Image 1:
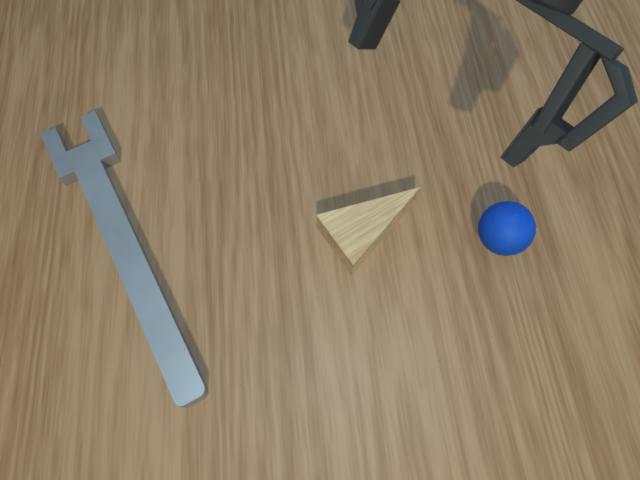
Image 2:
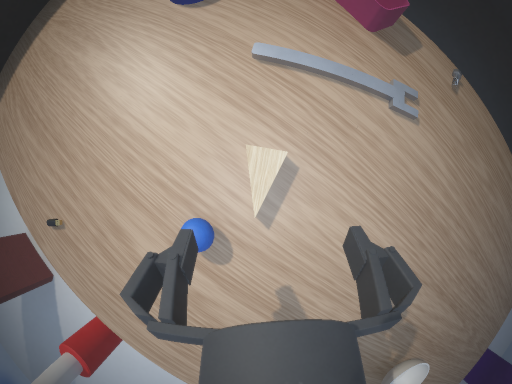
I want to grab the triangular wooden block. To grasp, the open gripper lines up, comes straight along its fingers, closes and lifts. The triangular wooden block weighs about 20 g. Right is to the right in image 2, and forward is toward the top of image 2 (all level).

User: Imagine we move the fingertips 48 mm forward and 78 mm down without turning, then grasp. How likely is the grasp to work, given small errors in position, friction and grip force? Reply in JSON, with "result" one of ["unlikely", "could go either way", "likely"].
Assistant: {"result": "could go either way"}
